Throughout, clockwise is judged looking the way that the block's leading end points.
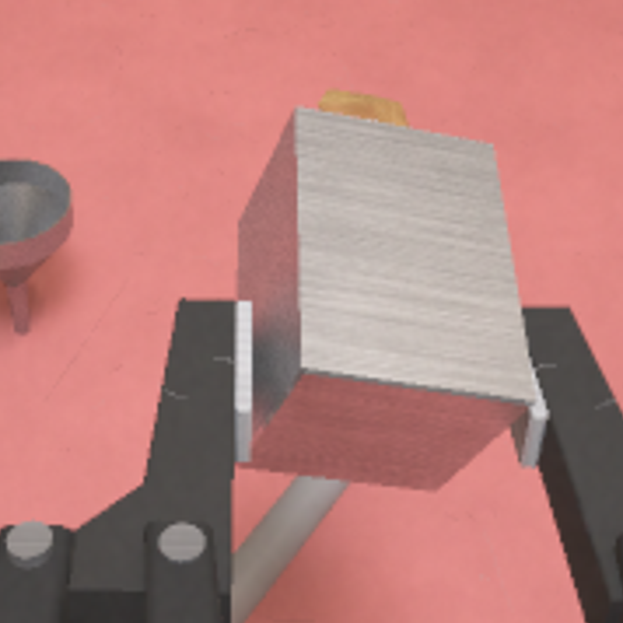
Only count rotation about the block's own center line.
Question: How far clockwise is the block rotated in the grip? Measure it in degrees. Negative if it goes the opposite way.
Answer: 14.6
